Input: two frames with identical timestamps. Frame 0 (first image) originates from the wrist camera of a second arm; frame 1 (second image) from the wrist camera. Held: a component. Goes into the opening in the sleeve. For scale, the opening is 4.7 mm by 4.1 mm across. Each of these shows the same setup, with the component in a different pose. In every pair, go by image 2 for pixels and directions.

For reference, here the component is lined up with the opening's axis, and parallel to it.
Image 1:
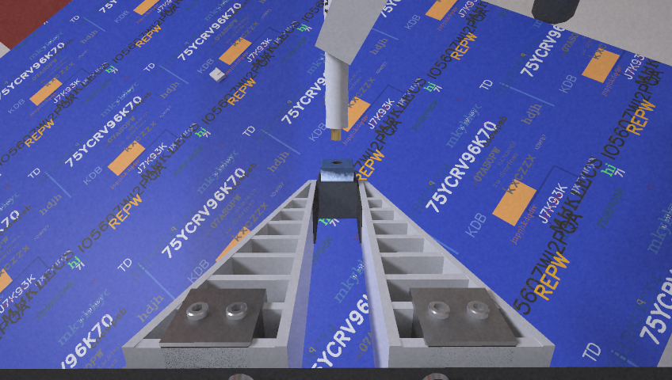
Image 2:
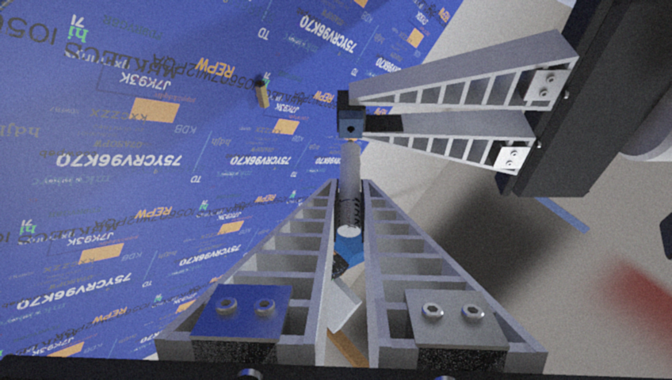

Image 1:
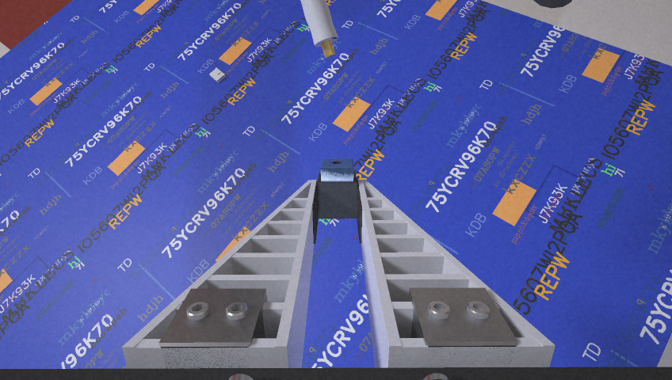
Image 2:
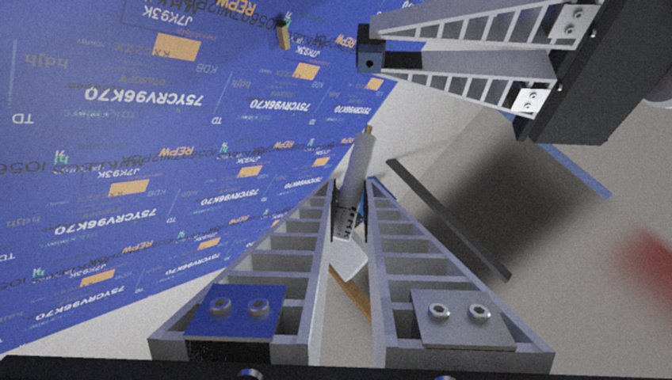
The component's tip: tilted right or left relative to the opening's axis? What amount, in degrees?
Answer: right, 9.9 degrees
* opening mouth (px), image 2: (369, 63)
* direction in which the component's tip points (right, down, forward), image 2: [0.26, -0.94, 0.23]
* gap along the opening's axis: 44.5 mm

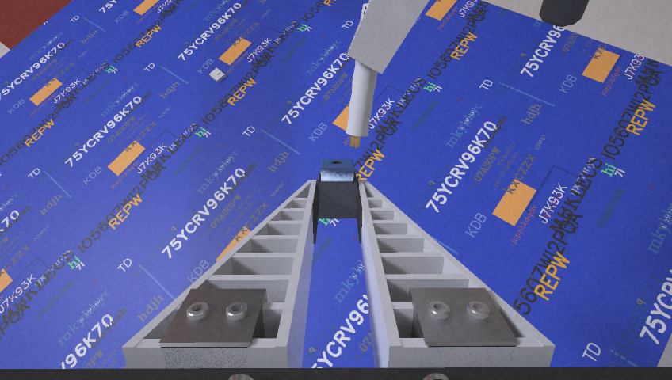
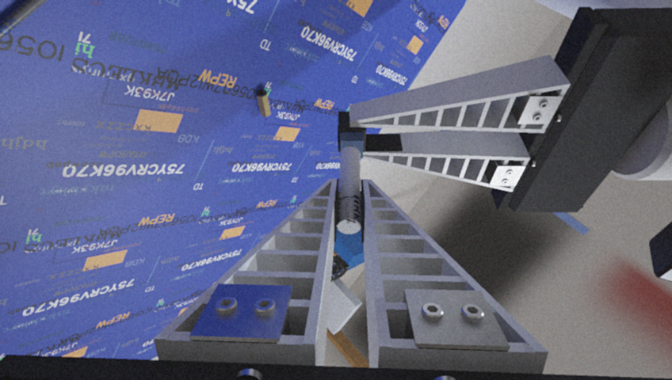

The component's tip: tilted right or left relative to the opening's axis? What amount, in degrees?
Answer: left, 0.1 degrees
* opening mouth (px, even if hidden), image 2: (351, 149)
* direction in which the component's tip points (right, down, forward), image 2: [0.04, -0.67, 0.74]
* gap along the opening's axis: 7.1 mm

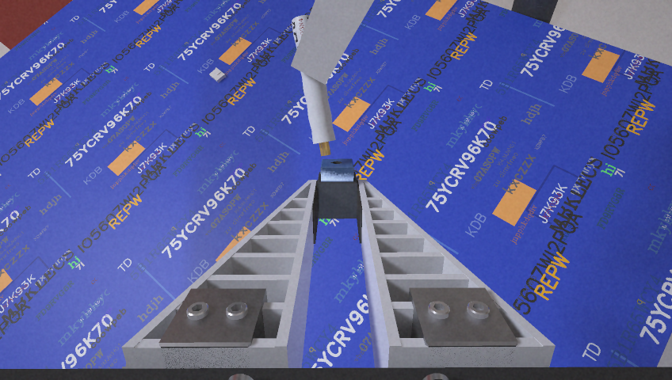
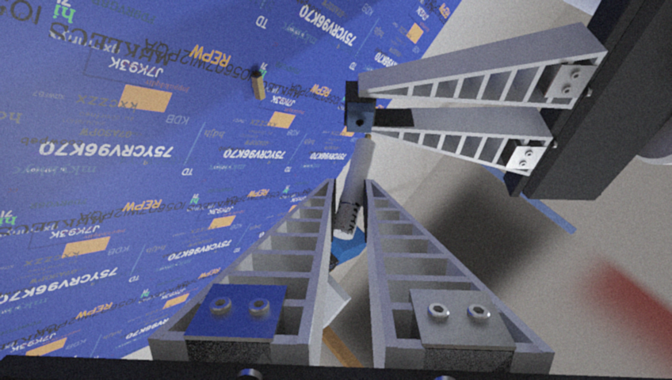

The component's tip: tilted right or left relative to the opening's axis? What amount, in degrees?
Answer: right, 12.8 degrees
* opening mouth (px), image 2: (359, 122)
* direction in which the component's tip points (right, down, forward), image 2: [0.25, -0.84, 0.49]
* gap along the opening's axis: 4.6 mm

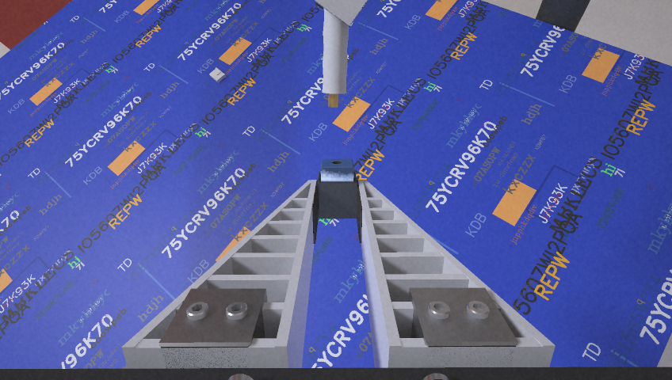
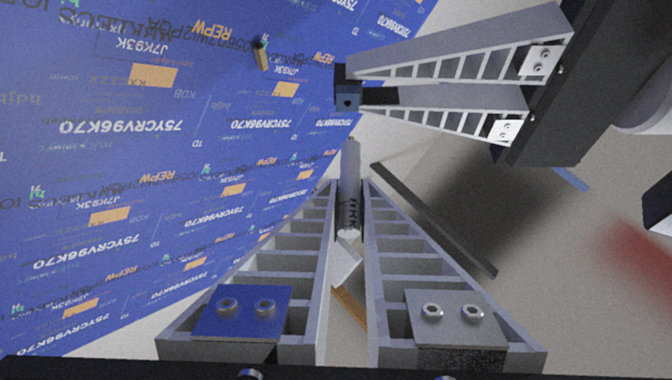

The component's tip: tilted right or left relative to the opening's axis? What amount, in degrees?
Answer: 0.0 degrees
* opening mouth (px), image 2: (347, 103)
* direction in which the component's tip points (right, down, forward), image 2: [0.04, -0.81, 0.59]
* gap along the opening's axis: 24.8 mm

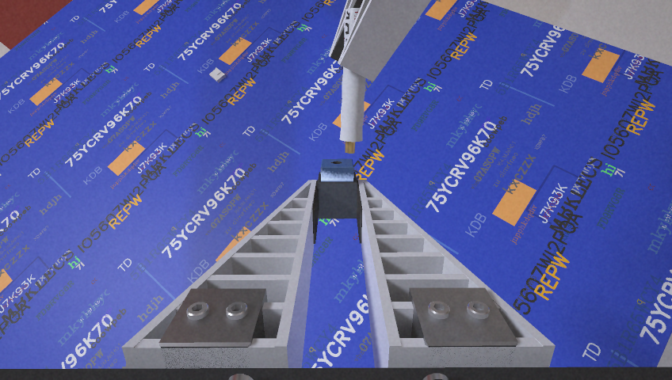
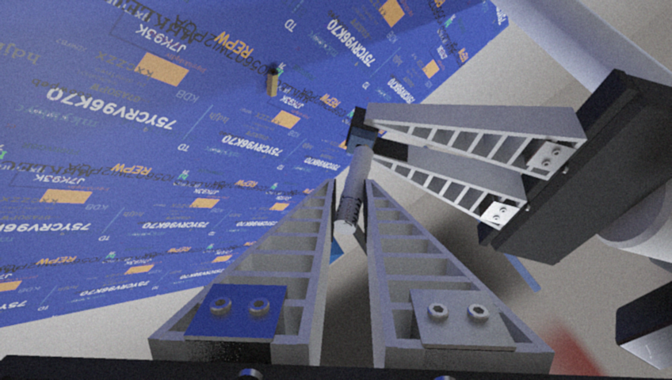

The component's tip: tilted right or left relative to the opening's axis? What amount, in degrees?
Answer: right, 2.0 degrees
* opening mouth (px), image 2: (359, 147)
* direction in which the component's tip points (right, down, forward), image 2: [0.22, -0.69, 0.69]
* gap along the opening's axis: 5.2 mm
